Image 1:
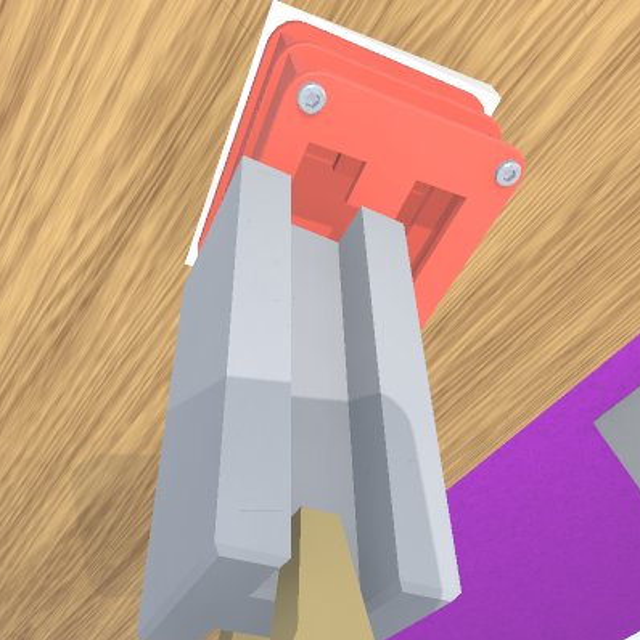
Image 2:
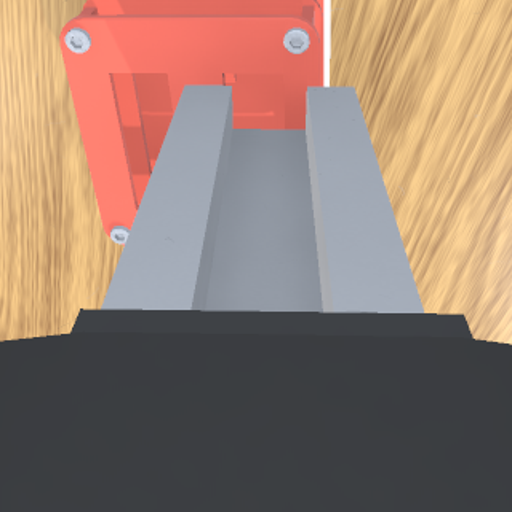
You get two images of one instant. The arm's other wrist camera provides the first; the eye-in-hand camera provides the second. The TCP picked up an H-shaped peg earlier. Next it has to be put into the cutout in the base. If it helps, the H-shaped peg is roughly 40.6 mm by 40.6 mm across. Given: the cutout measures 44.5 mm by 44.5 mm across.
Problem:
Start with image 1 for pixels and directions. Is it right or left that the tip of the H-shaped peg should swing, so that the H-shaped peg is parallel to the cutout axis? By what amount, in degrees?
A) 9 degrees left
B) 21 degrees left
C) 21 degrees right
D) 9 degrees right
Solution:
A
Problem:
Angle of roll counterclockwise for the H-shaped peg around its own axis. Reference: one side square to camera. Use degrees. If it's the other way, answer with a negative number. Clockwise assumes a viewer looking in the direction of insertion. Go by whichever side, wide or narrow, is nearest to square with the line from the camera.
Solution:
-25
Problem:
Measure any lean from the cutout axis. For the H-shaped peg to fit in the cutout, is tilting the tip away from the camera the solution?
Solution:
Yes
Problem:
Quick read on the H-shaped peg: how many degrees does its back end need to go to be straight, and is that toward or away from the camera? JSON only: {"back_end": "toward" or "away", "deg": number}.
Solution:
{"back_end": "toward", "deg": 3}
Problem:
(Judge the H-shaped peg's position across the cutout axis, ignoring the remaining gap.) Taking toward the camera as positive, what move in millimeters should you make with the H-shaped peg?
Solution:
-10 mm
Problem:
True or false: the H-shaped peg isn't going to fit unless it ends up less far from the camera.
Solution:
False
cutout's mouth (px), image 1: x=351, y=247
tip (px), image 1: x=288, y=253
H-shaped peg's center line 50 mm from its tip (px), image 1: x=288, y=413
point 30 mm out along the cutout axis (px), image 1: x=377, y=319
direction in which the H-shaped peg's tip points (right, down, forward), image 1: [-0.01, -0.81, 0.58]
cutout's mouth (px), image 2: x=203, y=147
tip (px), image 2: x=268, y=159
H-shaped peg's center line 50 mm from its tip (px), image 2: x=265, y=274
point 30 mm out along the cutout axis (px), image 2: x=180, y=217
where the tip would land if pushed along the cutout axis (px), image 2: x=272, y=142
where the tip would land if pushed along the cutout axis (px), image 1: x=284, y=235
